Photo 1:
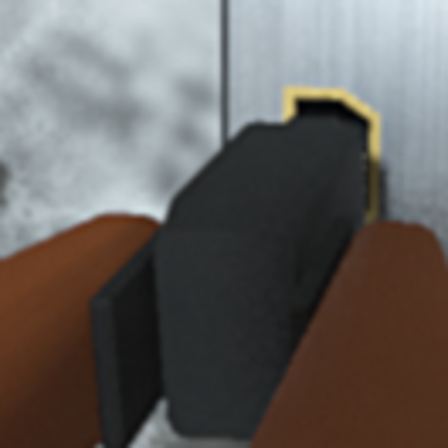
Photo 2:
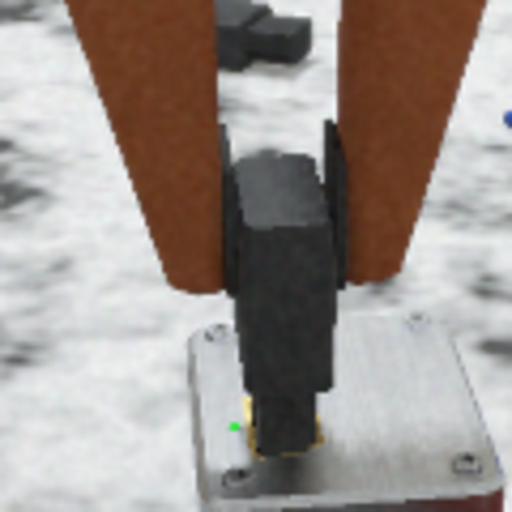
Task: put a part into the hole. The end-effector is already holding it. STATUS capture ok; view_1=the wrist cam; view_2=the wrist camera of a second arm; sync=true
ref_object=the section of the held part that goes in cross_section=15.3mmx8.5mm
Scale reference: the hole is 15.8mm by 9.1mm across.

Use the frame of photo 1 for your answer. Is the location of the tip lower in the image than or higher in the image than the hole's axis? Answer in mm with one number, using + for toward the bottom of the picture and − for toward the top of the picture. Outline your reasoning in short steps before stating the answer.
Tip at [329, 179], hole at [331, 164]
Gap along the axis ≈ 1.2 mm
Pushed straight in, it lands at [331, 177]
Its miss has a component of 13.5 px toward the bottom of the picture
Scale that way ≈ 8.37 px/mm
Offset = 13.5 / 8.37 = 1.6 mm
=> +1.6
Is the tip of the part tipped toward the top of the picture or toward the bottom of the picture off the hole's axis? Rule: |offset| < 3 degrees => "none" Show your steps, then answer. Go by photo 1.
Tip at [329, 179]
30 mm back along its center line: [260, 289]
If it were straight, that would be at [261, 246]
The difference has a component of 43.6 px toward the bottom of the picture
At about 10.87 px/mm, that's 43.6 / 10.87 = 4.0 mm
Its rear end leans asin(4.0 / 30) = 8° that way, so its tip points toward the top of the picture
=> up
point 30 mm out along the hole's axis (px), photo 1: [264, 225]
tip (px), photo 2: [284, 423]
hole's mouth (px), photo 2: [283, 425]
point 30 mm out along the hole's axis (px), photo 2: [278, 239]
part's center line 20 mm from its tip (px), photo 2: [282, 311]
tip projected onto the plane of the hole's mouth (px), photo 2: [284, 430]
